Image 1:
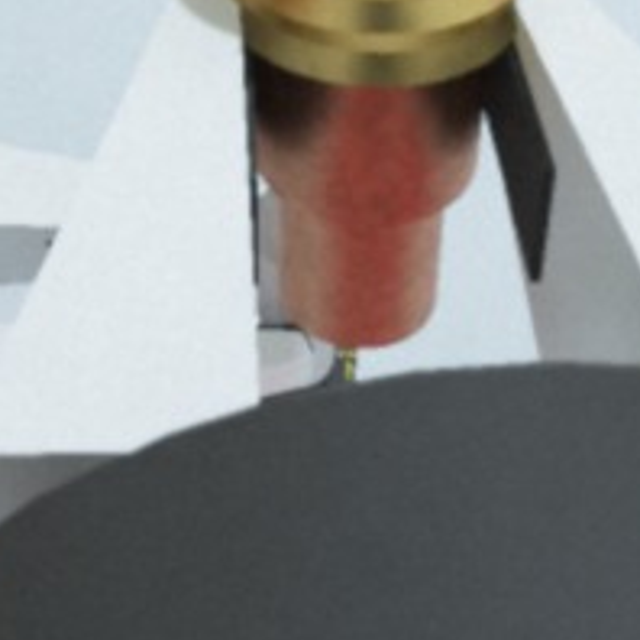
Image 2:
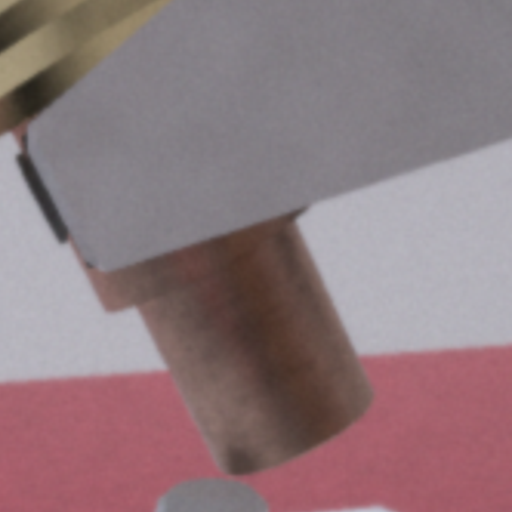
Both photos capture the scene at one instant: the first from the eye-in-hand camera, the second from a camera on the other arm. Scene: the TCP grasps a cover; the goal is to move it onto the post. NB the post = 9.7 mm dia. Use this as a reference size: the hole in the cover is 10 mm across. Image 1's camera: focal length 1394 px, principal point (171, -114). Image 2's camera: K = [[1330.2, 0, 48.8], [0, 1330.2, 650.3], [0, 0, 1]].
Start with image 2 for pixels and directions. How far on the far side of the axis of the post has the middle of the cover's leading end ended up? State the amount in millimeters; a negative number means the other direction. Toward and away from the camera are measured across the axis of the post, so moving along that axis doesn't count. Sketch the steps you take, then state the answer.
Image 2: leading end at (296, 433), post at (212, 489)
Image 1: leading end at (356, 288), post at (298, 219)
Let g be the gap along the axis, d the offset away from image 2's camera, and s the offset to the right in image 2
s ≈ 7.0 mm
In image 2 it looks 5.1 mm out along the axis: 0.96 g + 0.28 d - 0.01 s = 5.1
In image 1 it looks 5.6 mm across the axis (right is positive): 0.99 d - 0.11 s = 5.6
Solving: g = 3.5 mm, d = 6.4 mm
Final answer: 6.4
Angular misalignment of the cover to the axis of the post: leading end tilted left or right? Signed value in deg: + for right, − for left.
28
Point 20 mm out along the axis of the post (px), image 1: (299, 146)
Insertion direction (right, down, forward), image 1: [0.07, 0.52, 0.85]
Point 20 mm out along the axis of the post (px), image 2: (221, 249)
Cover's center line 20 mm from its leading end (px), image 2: (196, 227)
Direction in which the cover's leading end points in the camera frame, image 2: [0.48, 0.81, 0.32]
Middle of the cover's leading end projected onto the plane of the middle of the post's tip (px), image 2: (294, 471)
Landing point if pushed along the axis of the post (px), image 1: (355, 298)
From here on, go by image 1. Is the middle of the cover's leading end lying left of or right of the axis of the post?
Right
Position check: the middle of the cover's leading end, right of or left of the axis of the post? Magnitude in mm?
6.1 mm right
